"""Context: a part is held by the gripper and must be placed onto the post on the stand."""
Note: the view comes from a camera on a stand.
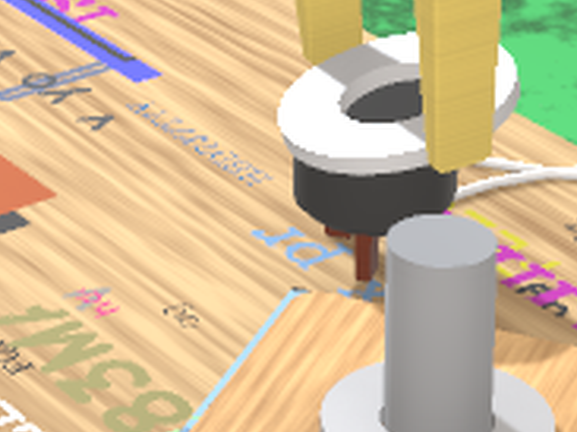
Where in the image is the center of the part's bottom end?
(400, 110)
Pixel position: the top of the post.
(441, 240)
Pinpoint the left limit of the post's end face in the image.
(386, 237)
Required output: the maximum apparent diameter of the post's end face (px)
111 px
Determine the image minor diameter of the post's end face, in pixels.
53 px
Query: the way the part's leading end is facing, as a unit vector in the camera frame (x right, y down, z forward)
[0.26, 0.91, 0.33]
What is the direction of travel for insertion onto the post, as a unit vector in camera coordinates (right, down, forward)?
[0.02, 0.95, 0.32]
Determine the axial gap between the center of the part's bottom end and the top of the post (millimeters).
30.6 mm
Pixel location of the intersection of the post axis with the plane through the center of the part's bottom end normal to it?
(445, 107)
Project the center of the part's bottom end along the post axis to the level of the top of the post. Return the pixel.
(398, 242)
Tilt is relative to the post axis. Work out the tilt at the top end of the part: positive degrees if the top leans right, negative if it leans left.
-13.8°
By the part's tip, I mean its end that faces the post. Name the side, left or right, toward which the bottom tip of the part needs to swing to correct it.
left
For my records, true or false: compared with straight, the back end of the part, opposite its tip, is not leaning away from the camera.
True
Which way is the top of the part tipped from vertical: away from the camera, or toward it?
toward
